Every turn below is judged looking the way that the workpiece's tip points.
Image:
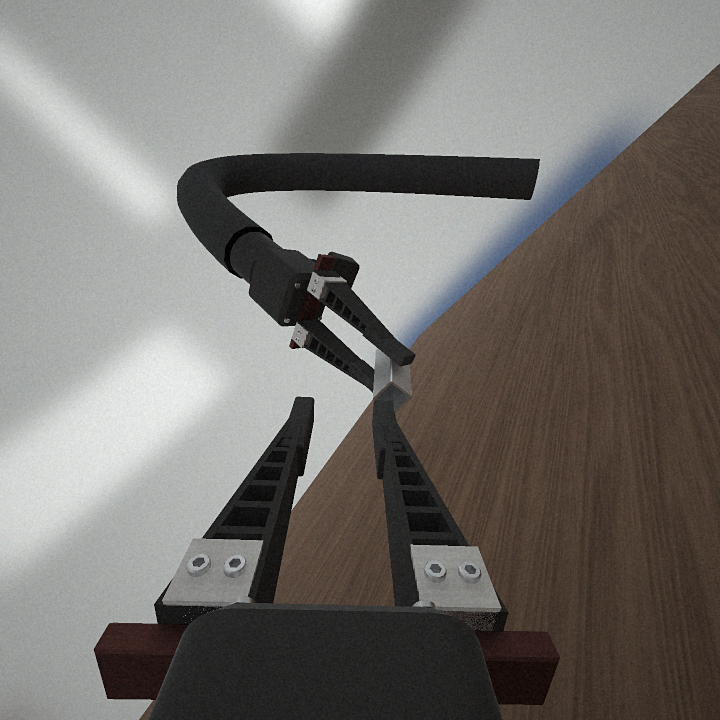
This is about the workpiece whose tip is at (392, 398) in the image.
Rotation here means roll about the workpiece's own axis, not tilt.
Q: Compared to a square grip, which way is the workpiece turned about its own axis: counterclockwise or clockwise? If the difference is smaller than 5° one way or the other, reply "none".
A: counterclockwise
